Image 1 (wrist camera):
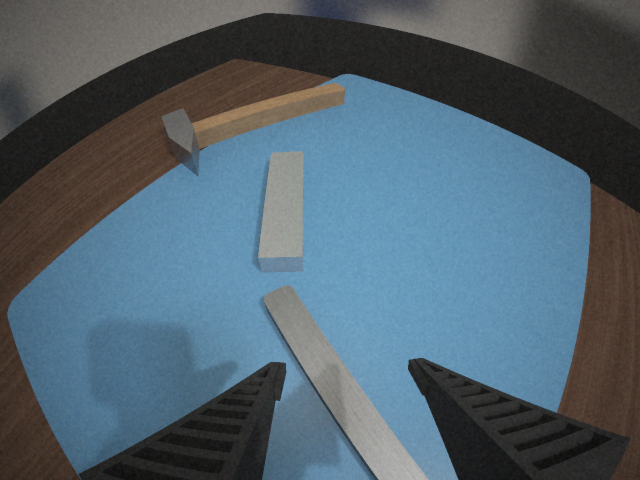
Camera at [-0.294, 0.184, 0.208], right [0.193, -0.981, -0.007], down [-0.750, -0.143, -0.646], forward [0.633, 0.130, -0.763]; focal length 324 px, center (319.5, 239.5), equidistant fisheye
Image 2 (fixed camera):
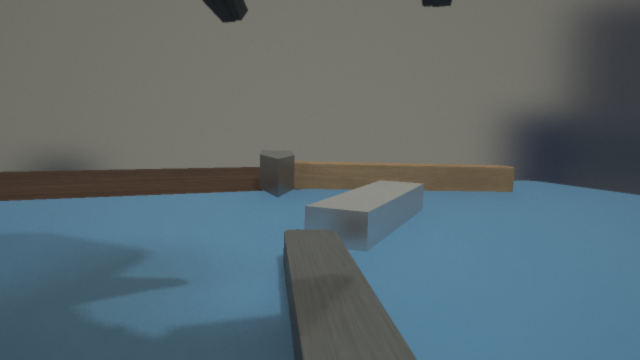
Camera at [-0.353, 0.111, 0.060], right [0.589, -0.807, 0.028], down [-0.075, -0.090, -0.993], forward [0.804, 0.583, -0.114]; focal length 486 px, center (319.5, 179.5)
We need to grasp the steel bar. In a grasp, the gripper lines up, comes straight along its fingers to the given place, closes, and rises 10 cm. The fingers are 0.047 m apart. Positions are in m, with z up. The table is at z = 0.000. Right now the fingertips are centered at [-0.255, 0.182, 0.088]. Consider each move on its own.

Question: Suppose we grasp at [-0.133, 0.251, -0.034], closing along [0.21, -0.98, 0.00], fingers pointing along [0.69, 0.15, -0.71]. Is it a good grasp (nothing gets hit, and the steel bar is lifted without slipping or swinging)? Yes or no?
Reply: No

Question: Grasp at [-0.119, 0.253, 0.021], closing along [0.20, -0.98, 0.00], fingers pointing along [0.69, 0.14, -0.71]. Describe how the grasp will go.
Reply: The fingers miss it, and close on air.

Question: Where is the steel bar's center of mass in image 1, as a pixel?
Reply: [284, 203]

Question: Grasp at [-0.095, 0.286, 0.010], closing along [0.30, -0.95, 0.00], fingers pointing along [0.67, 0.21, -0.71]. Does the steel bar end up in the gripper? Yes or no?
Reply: No

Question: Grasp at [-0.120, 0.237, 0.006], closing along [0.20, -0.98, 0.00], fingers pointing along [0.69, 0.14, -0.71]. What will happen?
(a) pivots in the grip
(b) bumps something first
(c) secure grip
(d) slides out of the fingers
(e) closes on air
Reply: b

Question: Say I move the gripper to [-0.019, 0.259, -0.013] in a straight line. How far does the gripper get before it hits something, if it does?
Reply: About 0.179 m

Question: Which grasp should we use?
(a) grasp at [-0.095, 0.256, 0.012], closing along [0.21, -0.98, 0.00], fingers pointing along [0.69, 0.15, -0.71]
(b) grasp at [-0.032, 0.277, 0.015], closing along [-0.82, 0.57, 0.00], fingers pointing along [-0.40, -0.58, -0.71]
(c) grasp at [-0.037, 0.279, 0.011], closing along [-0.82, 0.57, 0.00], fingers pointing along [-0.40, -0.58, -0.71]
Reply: (a)

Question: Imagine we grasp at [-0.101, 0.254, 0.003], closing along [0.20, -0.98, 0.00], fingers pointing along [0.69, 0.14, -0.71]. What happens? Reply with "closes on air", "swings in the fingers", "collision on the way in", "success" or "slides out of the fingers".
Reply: success

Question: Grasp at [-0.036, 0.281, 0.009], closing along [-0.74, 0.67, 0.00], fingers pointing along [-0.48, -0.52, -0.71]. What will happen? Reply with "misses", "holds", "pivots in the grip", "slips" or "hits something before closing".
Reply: slips

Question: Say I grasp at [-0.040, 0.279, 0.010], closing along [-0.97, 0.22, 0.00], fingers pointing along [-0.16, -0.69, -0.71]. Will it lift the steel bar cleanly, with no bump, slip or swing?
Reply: No.
